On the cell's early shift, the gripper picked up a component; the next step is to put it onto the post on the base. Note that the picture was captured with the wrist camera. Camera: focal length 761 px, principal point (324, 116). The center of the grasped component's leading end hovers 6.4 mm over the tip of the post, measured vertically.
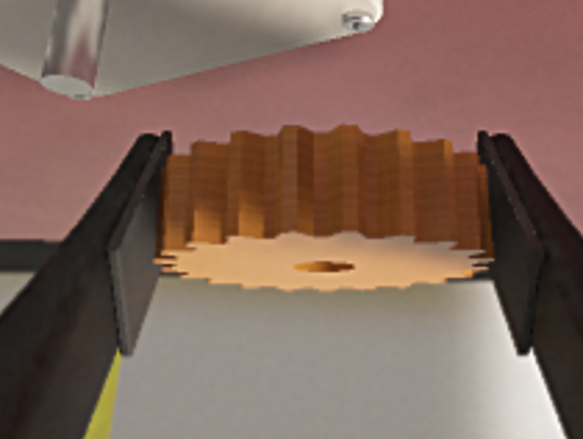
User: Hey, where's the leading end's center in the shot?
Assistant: (324, 178)
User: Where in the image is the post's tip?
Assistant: (67, 85)
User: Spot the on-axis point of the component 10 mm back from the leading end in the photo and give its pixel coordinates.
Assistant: (324, 238)
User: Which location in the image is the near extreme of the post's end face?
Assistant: (63, 75)
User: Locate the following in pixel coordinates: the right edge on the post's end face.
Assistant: (93, 89)
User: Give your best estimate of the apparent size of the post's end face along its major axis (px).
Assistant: 54 px
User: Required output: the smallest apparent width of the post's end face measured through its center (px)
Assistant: 18 px
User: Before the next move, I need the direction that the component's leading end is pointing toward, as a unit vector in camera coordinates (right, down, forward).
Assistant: [0.00, -0.94, 0.35]
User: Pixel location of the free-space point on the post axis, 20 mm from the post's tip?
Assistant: (40, 217)
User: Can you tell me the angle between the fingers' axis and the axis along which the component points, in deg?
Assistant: 46°
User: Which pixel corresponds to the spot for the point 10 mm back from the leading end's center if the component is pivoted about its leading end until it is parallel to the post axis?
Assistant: (320, 237)
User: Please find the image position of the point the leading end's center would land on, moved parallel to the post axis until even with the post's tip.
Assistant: (326, 143)
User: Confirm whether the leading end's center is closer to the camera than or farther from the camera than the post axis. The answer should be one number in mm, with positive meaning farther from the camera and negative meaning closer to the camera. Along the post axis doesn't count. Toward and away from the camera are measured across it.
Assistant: +11.4
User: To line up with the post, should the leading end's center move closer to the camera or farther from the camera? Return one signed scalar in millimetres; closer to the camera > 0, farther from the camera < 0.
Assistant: +11.4
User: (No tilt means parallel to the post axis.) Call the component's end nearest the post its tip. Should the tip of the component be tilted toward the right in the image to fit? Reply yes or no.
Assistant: yes
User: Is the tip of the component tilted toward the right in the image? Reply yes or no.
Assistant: no
